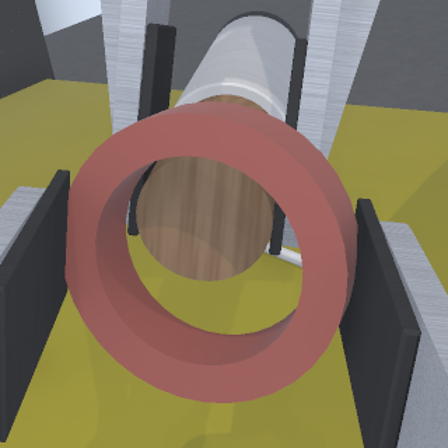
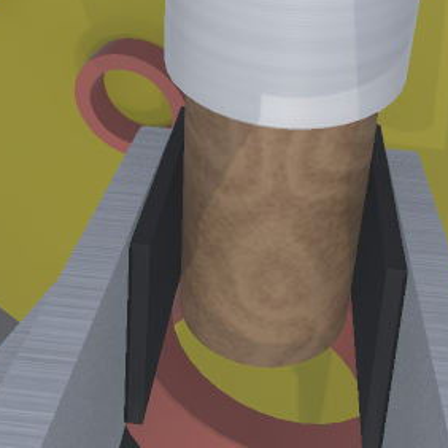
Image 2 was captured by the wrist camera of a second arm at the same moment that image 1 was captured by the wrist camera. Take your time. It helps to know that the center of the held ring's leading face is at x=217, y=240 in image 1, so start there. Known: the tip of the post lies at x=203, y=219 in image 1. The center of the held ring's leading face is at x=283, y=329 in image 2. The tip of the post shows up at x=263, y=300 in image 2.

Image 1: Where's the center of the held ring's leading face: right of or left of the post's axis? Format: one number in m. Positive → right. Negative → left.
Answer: 0.0035
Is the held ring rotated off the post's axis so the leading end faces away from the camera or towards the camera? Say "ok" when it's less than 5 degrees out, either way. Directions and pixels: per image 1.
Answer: ok
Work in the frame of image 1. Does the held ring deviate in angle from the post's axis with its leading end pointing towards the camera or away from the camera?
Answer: away
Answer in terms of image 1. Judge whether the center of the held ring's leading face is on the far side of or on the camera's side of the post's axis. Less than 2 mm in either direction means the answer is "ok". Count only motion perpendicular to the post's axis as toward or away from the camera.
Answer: ok
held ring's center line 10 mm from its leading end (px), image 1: x=198, y=258
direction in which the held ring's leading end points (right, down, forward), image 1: [0.37, -0.22, 0.90]
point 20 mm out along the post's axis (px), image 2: x=255, y=390
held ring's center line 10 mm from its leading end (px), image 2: x=265, y=375
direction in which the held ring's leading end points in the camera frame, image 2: [0.27, -0.86, -0.43]
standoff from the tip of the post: 0.0062 m
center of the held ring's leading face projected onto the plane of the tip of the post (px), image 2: x=286, y=300
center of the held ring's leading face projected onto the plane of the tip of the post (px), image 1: x=221, y=225
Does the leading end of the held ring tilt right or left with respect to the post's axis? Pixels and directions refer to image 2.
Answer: right
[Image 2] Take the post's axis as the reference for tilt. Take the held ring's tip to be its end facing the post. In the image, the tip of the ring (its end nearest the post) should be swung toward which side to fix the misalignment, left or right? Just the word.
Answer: left
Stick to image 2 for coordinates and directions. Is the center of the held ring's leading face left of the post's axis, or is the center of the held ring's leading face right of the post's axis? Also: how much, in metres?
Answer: right, 0.0034 m
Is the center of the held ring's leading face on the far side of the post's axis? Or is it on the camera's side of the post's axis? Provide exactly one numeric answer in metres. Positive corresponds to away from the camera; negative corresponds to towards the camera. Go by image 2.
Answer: 0.0007
